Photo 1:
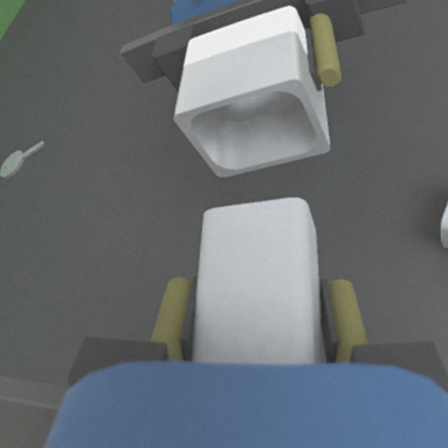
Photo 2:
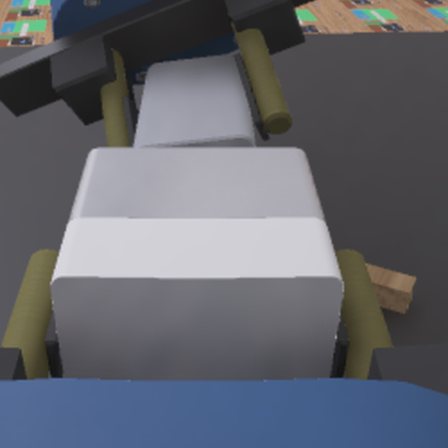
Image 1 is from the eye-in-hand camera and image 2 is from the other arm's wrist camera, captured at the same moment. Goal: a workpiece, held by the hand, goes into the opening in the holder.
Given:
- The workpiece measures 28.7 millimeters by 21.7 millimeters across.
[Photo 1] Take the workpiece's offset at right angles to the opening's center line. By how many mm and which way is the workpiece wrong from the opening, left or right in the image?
2.5 mm right

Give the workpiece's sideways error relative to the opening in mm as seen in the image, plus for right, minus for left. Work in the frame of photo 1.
+2.5 mm

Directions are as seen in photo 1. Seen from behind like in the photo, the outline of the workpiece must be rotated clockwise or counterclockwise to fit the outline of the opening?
counterclockwise

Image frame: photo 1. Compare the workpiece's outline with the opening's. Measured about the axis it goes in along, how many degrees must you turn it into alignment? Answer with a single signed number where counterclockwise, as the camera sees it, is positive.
+7 degrees

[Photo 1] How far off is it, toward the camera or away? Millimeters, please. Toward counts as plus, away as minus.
-6.2 mm

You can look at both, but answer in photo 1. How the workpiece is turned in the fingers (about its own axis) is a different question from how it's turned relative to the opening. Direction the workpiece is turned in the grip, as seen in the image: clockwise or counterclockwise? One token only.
counterclockwise

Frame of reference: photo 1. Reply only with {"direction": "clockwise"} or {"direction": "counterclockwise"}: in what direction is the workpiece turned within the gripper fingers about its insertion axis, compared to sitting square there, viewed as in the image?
{"direction": "counterclockwise"}

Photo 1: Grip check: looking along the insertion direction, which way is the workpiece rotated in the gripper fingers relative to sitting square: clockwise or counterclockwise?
Counterclockwise
